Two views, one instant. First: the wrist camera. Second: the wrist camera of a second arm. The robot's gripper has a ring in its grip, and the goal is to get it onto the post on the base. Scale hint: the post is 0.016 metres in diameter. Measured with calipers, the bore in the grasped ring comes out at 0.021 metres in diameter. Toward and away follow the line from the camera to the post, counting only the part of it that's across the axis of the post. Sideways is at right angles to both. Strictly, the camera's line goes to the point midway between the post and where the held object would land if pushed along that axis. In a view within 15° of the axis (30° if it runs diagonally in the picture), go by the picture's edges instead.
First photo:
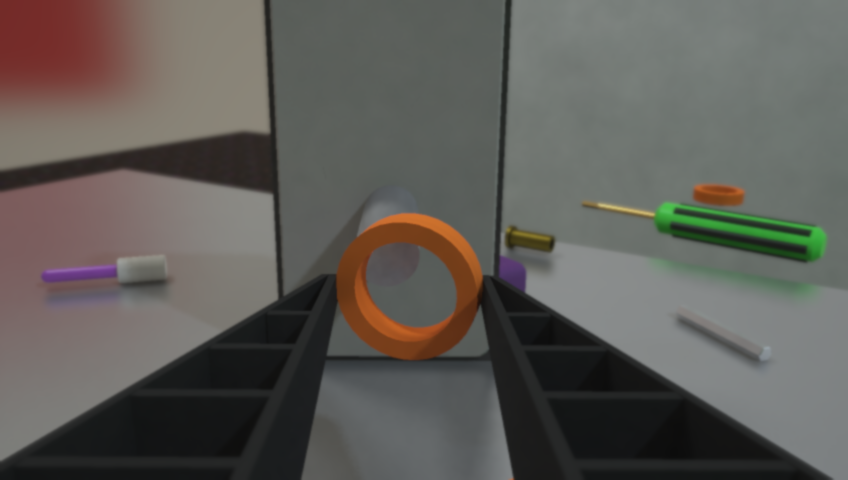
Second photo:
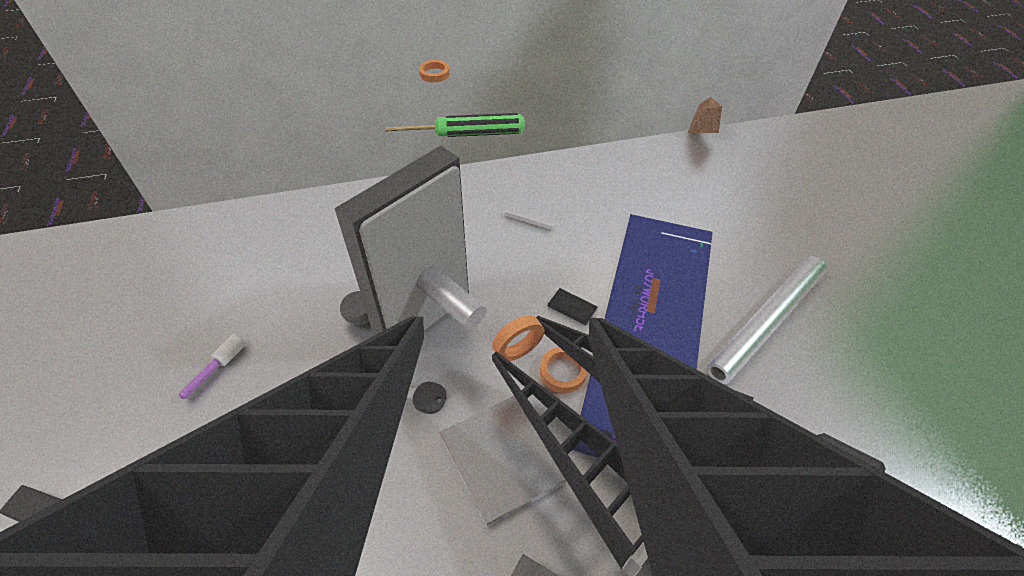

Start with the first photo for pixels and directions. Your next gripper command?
Swing the ring's back end 15° right, pivoting on its leading end. Shift the ring 6.4 mm left and 2.5 mm away from the camera. Then push it straight on.
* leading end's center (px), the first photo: (413, 280)
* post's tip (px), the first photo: (386, 255)
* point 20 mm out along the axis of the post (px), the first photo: (383, 284)
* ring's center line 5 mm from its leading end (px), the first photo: (407, 289)
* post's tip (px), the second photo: (476, 318)
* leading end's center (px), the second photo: (515, 333)
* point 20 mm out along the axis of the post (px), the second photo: (501, 339)
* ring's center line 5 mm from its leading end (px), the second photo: (519, 340)
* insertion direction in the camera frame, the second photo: [-0.72, -0.55, 0.42]
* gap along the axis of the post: 23.9 mm
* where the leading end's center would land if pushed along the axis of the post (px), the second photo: (484, 309)
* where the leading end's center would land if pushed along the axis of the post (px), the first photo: (413, 246)
